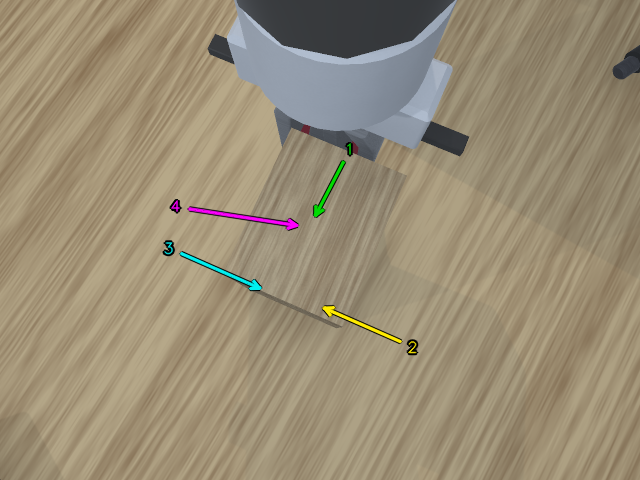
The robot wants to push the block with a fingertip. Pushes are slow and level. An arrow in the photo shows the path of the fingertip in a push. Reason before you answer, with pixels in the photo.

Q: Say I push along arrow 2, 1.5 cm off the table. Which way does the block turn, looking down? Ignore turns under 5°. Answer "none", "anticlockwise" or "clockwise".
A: Center of mass: [316, 241]
Path: [400, 341] to [324, 308]
Looking along the push, its line passes 2.9 cm left of the center of mass.
Pushing on the left turns it clockwise.
Answer: clockwise
